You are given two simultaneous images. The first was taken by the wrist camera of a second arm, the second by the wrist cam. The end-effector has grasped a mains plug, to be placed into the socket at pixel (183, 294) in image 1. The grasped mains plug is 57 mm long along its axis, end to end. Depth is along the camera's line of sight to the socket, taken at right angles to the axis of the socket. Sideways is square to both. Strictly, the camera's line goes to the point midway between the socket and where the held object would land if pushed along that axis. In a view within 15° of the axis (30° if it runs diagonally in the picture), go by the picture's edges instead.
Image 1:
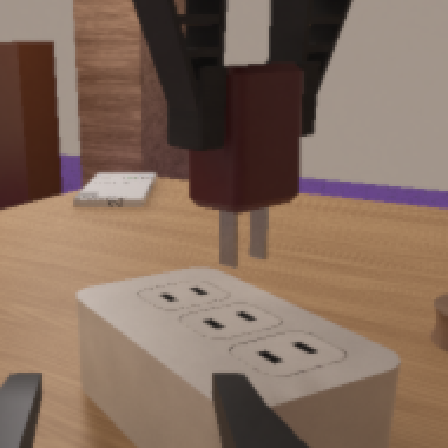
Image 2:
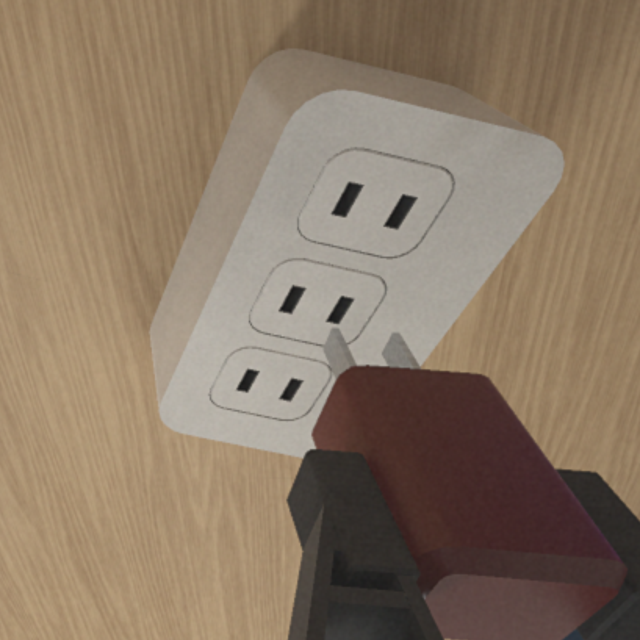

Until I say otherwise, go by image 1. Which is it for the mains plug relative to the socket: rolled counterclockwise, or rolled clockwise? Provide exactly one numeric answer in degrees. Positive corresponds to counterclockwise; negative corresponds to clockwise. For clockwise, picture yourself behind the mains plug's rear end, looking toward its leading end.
10
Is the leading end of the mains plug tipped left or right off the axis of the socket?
Right
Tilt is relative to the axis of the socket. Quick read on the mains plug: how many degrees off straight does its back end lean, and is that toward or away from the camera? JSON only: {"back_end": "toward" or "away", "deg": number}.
{"back_end": "away", "deg": 2}
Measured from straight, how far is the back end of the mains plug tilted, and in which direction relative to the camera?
2°, away from the camera
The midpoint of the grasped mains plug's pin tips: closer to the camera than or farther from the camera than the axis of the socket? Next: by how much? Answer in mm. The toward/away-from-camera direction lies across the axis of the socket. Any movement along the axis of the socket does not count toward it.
Closer, 29 mm
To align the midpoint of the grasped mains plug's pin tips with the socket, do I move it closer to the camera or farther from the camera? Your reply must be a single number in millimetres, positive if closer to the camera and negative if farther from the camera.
-29
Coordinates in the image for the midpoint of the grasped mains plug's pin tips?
(243, 262)
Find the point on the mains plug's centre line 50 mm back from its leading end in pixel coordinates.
(244, 90)
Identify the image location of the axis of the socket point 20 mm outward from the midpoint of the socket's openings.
(184, 240)
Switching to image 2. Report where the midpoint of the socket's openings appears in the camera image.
(269, 385)
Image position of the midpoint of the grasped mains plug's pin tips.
(359, 339)
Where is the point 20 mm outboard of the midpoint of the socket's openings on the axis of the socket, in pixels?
(288, 441)
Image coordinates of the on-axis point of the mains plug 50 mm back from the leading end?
(477, 565)
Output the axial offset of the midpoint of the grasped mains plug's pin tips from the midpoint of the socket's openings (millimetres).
21 mm
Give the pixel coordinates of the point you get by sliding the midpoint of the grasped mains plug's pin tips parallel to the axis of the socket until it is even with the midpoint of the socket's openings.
(328, 285)
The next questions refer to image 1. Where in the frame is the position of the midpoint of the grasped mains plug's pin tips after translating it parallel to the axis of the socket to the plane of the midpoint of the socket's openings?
(241, 326)
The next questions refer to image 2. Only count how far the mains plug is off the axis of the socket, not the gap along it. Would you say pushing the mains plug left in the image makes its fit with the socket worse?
No
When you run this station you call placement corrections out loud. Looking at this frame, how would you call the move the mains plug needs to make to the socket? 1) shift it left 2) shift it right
1
